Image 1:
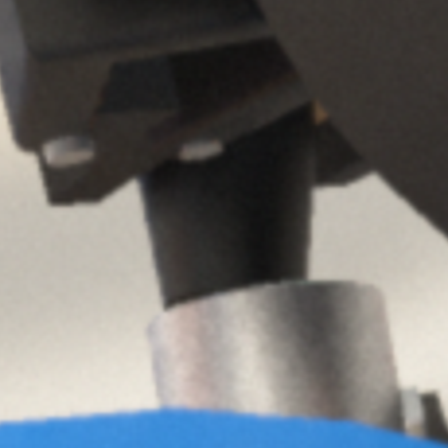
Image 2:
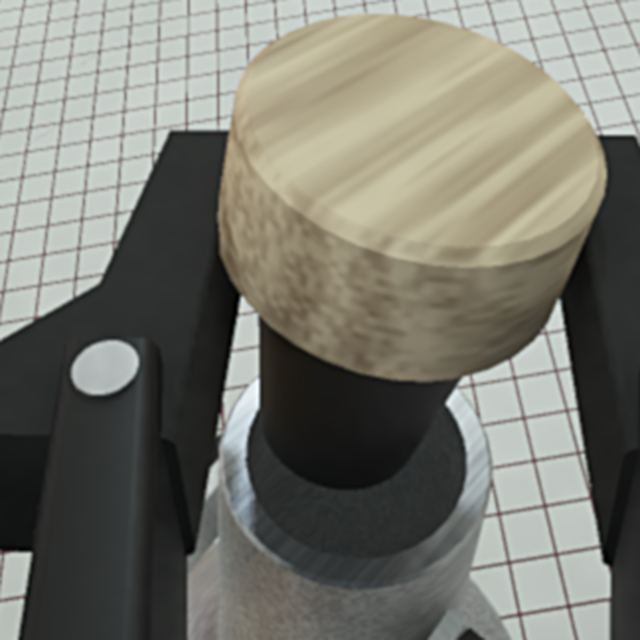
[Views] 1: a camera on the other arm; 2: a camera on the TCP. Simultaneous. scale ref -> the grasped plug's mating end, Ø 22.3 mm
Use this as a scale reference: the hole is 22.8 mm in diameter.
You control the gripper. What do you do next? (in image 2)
Tilt the grasped plug's back end 6° to the left, pivoting on its tip. Move the grasped plug 2.2 mm to the right and 2.9 mm toward the viewer. Then guide it straight in.
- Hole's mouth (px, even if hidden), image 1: (265, 310)
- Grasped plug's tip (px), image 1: (235, 306)
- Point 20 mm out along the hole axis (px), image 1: (238, 147)
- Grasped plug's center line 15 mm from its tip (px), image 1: (227, 185)
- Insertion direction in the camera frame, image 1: [0.18, 0.98, -0.09]
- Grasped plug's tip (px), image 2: (339, 414)
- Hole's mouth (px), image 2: (357, 450)
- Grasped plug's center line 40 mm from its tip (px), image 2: (423, 120)
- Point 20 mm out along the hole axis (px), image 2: (373, 318)
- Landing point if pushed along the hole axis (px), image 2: (339, 422)
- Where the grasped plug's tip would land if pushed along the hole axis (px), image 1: (237, 316)
